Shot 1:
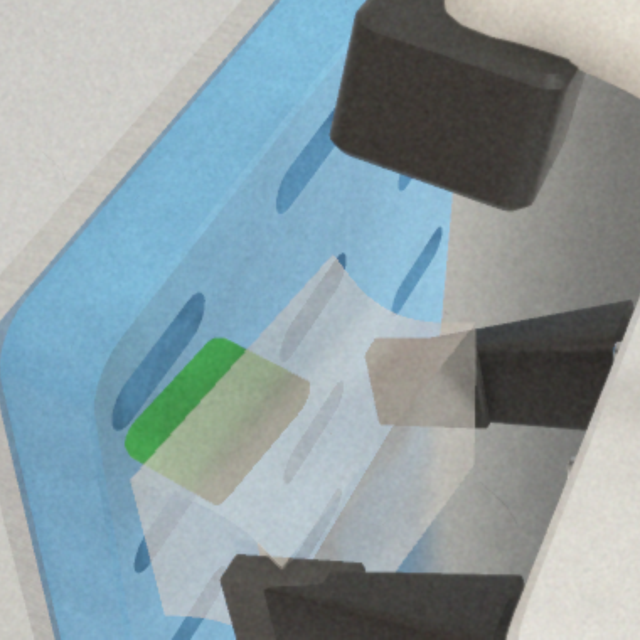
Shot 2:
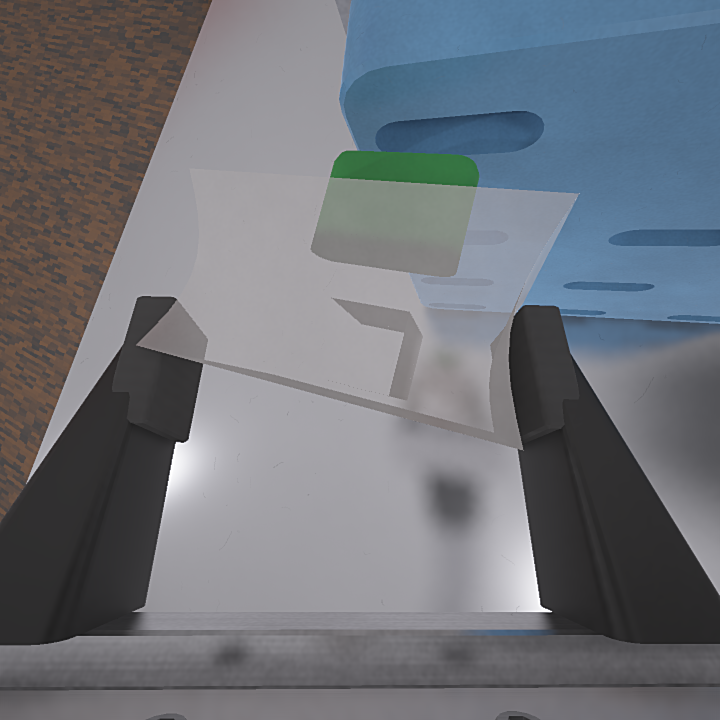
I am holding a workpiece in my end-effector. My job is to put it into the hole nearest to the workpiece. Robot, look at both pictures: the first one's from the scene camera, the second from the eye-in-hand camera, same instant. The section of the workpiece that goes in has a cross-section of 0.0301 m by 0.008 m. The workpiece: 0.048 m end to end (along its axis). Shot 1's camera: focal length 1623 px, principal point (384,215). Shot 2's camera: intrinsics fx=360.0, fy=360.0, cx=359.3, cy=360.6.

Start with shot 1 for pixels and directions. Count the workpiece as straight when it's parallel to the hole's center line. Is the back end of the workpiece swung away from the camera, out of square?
No
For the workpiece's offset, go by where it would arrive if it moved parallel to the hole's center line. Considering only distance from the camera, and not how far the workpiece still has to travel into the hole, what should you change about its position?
Move it farther from the camera
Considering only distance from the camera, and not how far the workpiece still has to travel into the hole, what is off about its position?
It is too close to the camera
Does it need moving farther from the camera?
Yes.
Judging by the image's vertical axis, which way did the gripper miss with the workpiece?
Down
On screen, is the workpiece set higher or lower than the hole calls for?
lower
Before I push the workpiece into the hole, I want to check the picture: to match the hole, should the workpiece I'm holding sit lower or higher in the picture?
higher
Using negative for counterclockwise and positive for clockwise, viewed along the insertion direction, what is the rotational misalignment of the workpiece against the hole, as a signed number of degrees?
-2°
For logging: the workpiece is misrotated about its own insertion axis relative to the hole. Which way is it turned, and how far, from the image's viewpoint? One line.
counterclockwise 2 degrees
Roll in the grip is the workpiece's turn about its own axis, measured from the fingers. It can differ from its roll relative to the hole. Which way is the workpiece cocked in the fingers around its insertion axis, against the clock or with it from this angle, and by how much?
Against the clock, 18°
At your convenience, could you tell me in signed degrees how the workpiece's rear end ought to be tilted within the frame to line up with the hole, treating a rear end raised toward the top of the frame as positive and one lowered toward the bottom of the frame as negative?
+5°
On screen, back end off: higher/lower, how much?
Lower, 5°
